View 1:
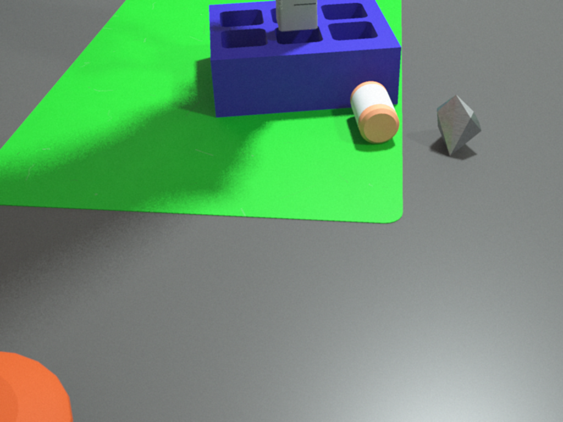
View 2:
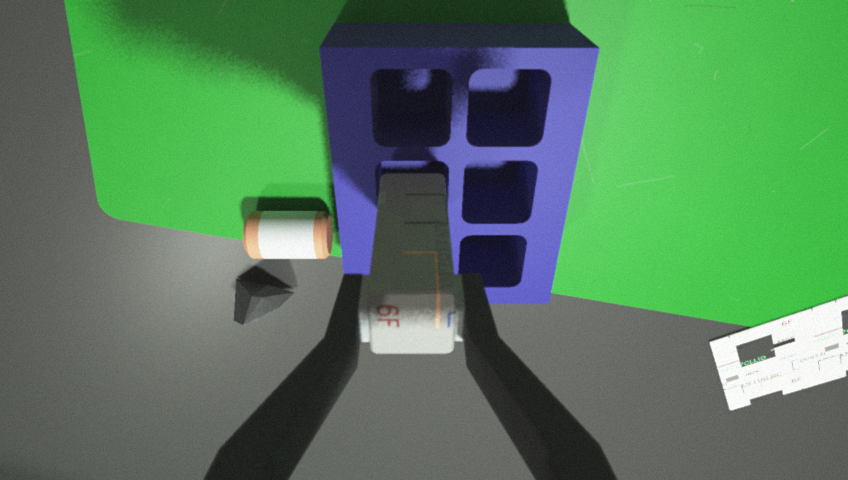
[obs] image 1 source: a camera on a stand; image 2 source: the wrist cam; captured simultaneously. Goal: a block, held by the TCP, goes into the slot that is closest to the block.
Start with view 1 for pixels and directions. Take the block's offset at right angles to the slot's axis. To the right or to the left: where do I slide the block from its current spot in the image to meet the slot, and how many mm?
To the right, 1.0 mm

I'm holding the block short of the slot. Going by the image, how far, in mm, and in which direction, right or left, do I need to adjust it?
1.0 mm, right
